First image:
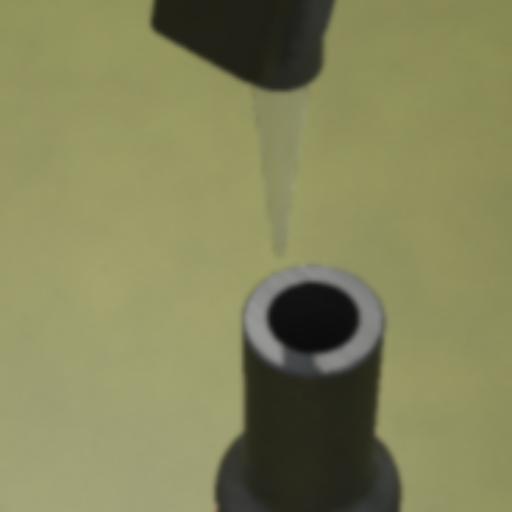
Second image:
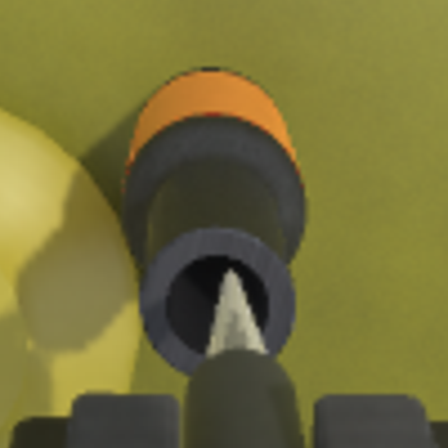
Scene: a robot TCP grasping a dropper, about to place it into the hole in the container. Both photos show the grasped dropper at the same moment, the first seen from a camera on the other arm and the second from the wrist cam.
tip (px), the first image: [279, 253]
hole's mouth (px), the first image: [313, 317]
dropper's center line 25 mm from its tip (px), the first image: [280, 93]
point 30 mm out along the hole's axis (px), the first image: [319, 134]
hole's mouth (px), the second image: [217, 306]
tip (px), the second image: [230, 278]
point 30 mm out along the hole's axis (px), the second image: [222, 433]
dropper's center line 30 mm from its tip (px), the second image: [240, 406]
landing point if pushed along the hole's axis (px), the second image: [229, 256]
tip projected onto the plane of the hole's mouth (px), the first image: [279, 292]

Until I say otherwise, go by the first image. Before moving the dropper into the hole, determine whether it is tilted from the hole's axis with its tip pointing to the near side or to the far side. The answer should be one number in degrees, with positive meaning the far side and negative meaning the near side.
0

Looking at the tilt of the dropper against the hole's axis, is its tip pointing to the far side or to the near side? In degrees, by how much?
0 degrees

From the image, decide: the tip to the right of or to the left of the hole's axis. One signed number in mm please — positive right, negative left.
-4

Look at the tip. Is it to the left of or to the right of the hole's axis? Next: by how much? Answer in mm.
left, 4 mm

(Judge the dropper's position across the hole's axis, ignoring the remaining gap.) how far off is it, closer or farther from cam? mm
farther, 4 mm

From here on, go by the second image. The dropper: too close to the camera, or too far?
Too close
